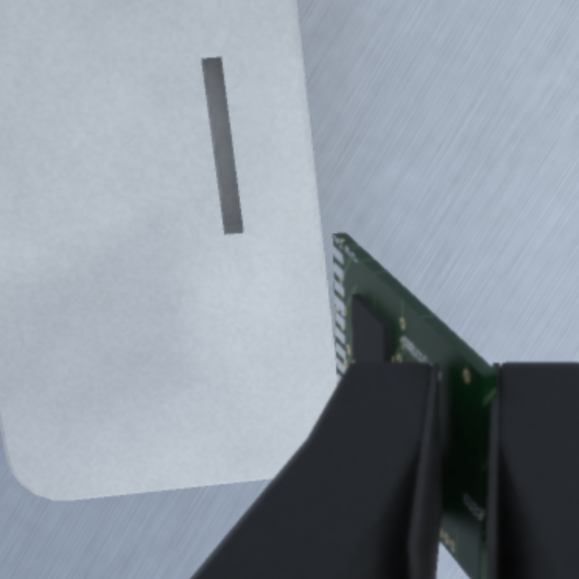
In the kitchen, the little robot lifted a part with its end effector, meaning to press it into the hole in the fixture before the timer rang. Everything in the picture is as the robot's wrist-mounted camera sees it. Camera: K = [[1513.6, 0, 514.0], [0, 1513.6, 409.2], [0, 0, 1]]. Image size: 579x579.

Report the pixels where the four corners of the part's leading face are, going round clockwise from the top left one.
(332,233), (345,231), (349,410), (337,411)
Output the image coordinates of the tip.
(341,324)
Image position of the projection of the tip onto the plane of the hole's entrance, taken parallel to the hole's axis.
(334,256)
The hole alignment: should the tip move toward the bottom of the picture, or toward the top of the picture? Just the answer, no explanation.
Up
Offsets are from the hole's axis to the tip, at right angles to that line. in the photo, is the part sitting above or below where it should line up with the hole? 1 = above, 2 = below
2
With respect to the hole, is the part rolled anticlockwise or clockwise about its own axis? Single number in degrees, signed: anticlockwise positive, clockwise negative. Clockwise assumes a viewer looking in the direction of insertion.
-4
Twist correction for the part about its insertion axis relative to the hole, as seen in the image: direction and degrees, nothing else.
counterclockwise 4°
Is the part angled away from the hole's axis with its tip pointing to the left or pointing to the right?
Left
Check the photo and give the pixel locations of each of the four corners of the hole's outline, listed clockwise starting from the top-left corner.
(201,58), (221,56), (244,232), (224,234)
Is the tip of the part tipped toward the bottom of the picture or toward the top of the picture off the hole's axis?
Up
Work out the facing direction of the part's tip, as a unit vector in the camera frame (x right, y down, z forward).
[-0.40, -0.38, 0.83]
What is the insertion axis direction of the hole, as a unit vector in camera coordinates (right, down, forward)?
[-0.13, -0.34, 0.93]
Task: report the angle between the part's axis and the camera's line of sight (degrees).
27
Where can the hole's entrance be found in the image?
(222,147)
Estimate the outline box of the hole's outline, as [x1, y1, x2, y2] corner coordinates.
[201, 56, 244, 234]
